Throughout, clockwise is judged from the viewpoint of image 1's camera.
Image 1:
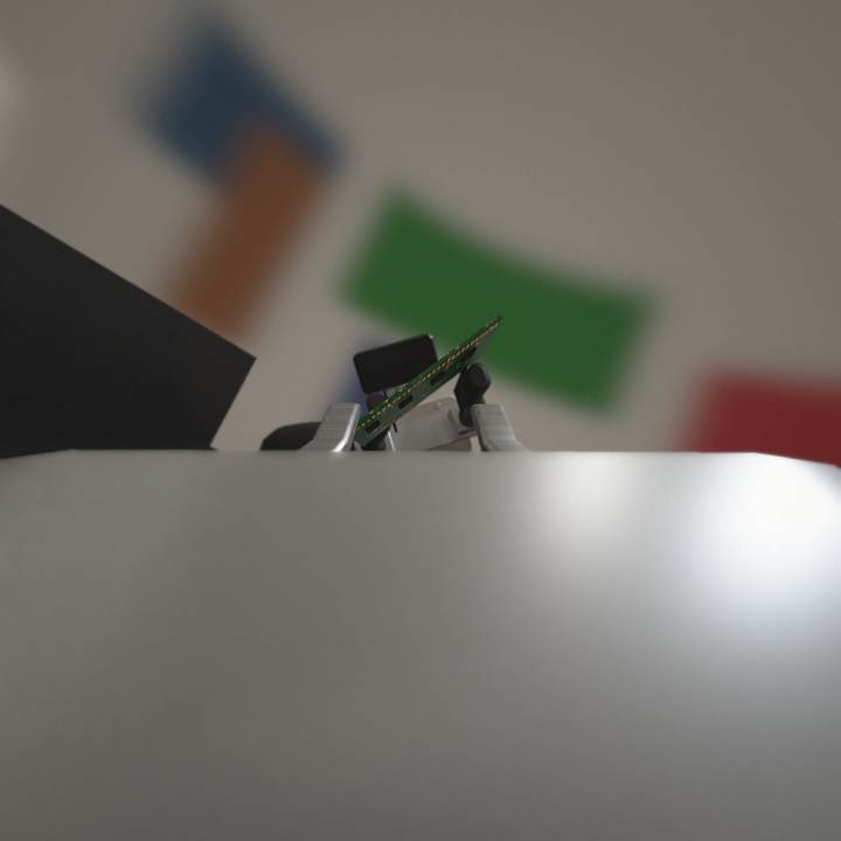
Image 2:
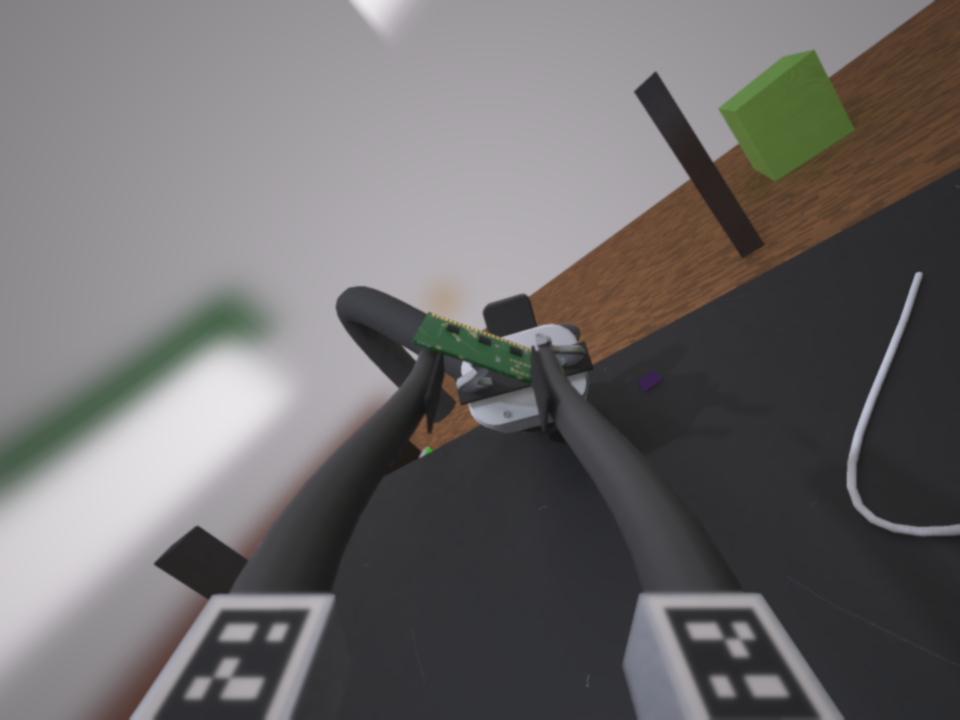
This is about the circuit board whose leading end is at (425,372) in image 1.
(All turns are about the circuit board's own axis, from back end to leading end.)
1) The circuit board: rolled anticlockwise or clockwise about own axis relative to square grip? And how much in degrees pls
21° anticlockwise
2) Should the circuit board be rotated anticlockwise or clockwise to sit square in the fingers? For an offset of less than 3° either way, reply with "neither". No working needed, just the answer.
clockwise
